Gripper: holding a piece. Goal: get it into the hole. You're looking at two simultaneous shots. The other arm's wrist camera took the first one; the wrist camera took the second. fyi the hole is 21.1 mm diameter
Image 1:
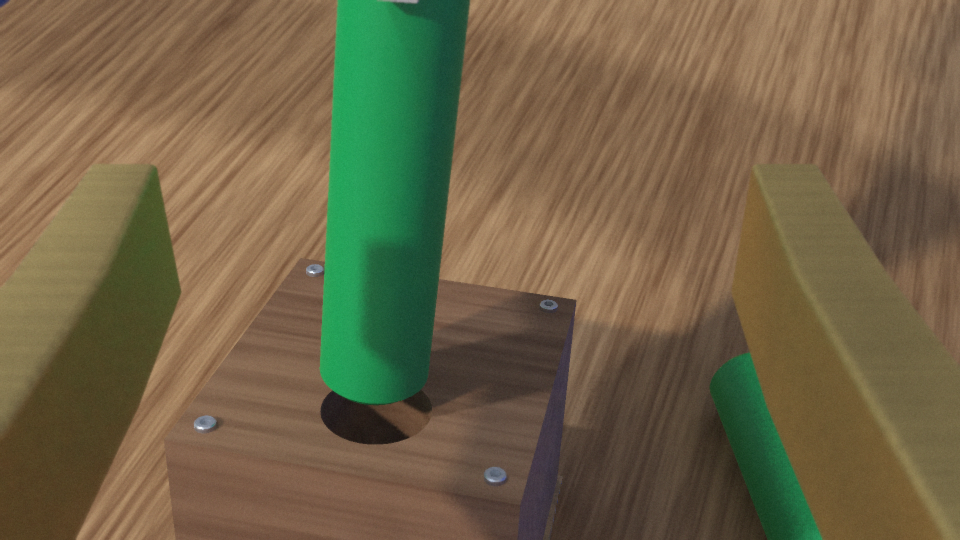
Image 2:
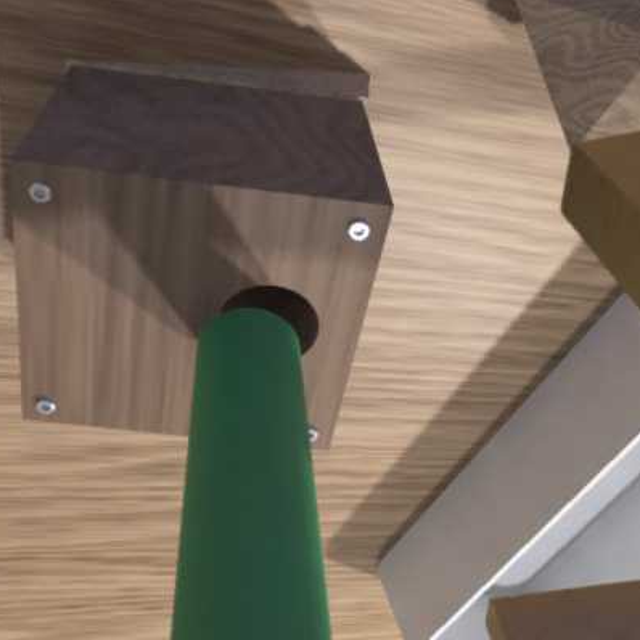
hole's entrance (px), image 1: [376, 409]
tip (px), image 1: [373, 377]
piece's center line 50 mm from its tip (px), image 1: [392, 138]
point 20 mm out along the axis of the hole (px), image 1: [376, 319]
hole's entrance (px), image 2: [267, 327]
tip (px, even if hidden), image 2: [248, 345]
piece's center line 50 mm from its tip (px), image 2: [250, 551]
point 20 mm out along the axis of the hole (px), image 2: [268, 395]
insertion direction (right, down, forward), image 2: [0.03, -0.54, 0.84]
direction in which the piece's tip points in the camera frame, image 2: [0.00, -0.48, 0.88]
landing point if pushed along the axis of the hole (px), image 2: [248, 331]
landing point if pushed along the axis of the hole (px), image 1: [373, 396]
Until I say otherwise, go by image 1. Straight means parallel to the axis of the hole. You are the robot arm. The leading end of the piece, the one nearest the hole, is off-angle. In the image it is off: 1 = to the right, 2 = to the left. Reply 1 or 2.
2
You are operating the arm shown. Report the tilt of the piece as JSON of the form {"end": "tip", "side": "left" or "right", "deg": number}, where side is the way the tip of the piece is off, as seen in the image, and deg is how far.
{"end": "tip", "side": "left", "deg": 4}
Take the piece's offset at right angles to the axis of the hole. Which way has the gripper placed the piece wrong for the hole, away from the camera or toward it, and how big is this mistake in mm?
Away from the camera, 4.0 mm.
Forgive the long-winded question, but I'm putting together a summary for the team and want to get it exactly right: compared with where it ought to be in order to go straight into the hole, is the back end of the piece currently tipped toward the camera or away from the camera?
Toward
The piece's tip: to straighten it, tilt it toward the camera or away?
Toward, by 2°.
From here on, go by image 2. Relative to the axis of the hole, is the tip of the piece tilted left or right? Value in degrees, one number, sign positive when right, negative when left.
-1
